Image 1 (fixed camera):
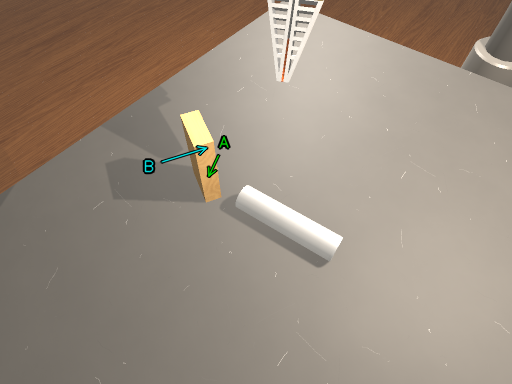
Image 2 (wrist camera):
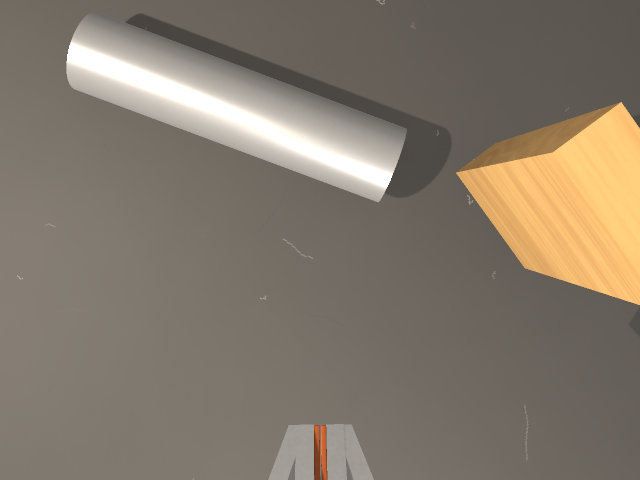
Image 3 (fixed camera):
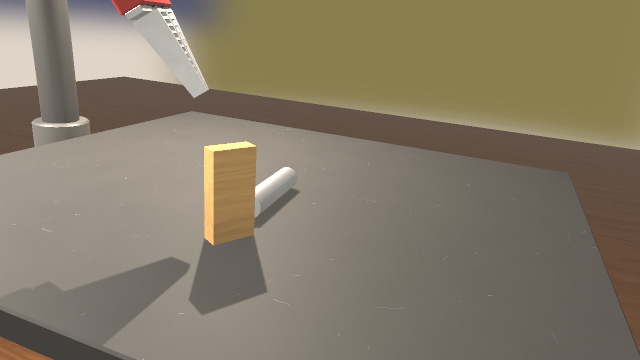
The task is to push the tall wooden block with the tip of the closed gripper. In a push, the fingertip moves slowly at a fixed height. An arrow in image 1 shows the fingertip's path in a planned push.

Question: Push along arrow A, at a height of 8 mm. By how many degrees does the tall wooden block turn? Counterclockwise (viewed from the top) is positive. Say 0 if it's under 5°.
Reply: 25

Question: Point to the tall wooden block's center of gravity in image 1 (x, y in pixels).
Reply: (202, 159)
